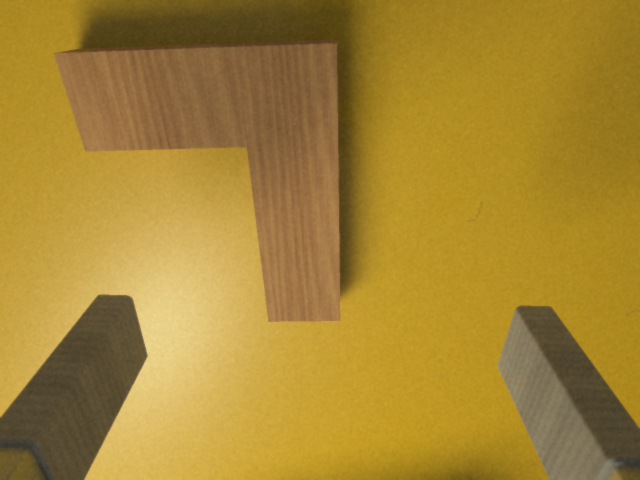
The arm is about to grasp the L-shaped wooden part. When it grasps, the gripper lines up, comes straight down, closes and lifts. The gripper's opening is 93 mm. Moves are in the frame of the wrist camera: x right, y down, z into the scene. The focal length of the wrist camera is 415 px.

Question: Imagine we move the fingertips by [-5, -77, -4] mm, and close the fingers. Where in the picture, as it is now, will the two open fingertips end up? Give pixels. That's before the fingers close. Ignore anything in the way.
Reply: [113, 21] and [489, 28]

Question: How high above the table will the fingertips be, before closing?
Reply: 6 mm

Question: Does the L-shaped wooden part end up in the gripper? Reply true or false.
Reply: false

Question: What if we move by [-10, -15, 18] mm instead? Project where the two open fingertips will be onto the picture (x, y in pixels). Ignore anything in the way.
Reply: [133, 265] and [442, 273]
